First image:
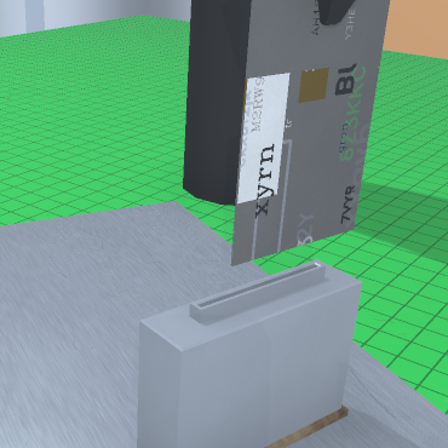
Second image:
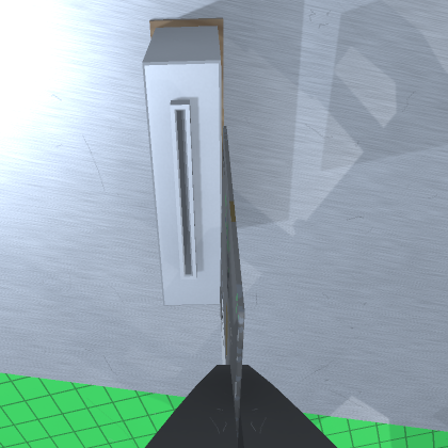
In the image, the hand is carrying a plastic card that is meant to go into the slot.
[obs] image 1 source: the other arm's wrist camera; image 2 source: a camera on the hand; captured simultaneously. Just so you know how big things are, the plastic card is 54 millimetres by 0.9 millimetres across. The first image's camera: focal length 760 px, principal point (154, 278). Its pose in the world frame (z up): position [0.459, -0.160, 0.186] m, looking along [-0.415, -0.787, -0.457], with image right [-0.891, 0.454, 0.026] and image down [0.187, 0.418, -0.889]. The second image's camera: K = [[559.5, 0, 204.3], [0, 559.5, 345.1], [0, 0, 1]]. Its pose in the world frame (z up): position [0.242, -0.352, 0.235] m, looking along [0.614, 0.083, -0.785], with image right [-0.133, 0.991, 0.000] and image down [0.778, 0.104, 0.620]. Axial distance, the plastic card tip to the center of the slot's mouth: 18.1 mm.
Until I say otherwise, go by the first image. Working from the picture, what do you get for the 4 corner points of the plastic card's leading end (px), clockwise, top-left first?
(233, 264), (349, 229), (350, 230), (235, 265)
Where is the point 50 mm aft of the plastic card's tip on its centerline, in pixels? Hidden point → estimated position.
(314, 92)
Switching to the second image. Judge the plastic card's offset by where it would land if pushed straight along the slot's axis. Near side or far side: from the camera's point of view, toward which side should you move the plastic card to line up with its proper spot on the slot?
Far side
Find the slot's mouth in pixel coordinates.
(184, 201)
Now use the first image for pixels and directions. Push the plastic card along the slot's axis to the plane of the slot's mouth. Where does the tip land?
(289, 295)
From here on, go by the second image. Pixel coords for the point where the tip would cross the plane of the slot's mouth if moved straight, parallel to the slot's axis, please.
(221, 195)
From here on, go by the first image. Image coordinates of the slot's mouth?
(261, 283)
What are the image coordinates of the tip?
(295, 246)
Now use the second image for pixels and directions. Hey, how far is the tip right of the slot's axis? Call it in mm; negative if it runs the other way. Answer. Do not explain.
11.7
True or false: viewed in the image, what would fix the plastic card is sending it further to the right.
False
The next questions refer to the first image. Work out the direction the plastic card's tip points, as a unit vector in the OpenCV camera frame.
[-0.03, 0.89, 0.46]
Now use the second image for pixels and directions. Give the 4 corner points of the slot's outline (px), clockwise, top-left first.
(176, 111), (183, 111), (191, 274), (185, 275)
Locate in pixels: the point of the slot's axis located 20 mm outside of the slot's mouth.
(182, 229)
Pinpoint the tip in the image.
(222, 220)
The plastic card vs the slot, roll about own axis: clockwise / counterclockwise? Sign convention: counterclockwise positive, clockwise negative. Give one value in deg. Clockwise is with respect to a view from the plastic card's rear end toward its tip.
-1.5
